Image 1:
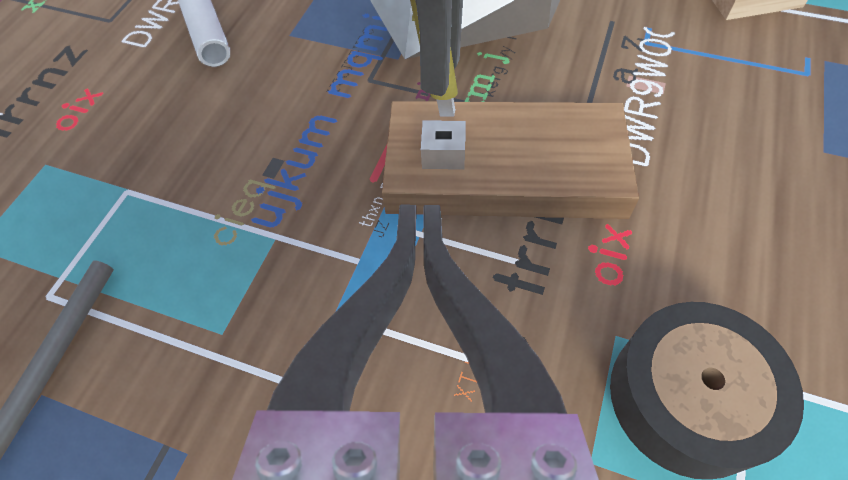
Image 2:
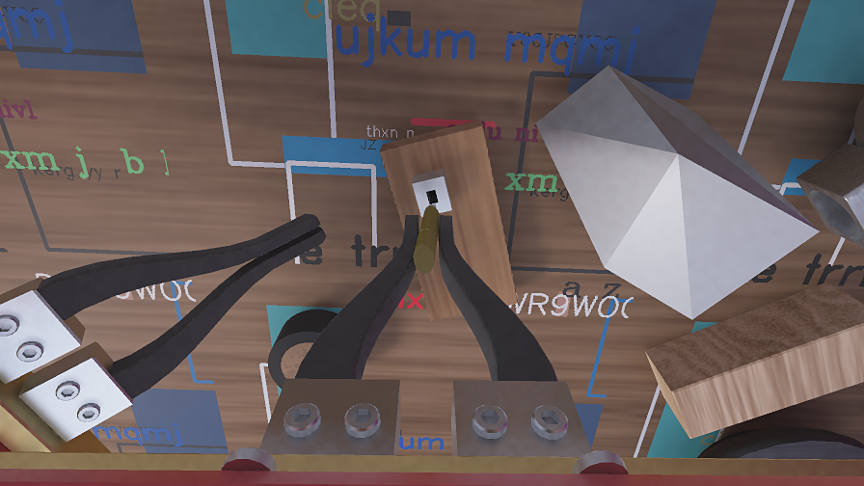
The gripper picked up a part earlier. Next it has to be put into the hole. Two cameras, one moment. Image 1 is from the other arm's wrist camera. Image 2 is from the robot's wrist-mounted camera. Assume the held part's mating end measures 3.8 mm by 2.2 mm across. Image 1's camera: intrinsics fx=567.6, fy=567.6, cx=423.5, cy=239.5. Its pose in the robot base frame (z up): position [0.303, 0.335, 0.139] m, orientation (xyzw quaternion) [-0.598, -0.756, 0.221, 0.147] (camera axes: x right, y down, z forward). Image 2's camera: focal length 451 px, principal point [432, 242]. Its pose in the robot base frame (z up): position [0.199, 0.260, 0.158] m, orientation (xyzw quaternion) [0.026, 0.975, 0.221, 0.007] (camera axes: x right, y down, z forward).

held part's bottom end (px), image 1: [447, 113]
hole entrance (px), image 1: [443, 135]
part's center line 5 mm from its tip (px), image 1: [445, 99]
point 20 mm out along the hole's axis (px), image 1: [442, 80]
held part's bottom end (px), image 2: [433, 210]
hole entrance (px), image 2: [432, 197]
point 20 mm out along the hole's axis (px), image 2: [432, 221]
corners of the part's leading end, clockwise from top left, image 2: [428, 204], [435, 203], [437, 215], [430, 216]
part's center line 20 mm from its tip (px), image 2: [429, 229]
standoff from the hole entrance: 8.6 mm
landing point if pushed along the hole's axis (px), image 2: [433, 200]
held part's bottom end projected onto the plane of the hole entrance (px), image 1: [447, 135]
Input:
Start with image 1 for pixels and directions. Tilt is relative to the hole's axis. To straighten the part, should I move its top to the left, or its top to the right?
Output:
Top to the right
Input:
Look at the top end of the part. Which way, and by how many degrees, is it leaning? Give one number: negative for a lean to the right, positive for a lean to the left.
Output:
+7°
